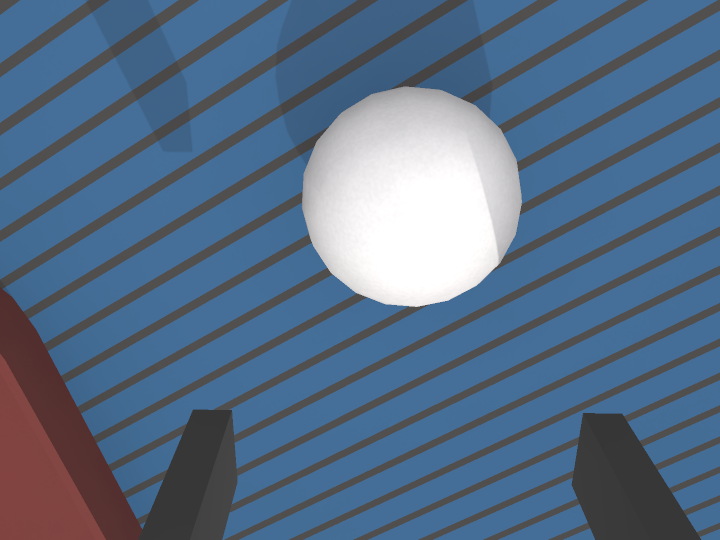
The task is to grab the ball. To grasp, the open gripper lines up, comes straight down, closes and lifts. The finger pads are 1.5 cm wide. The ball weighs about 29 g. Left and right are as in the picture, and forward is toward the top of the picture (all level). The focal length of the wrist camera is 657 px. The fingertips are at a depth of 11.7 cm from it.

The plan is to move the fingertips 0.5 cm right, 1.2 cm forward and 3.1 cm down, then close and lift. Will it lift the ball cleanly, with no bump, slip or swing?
No.
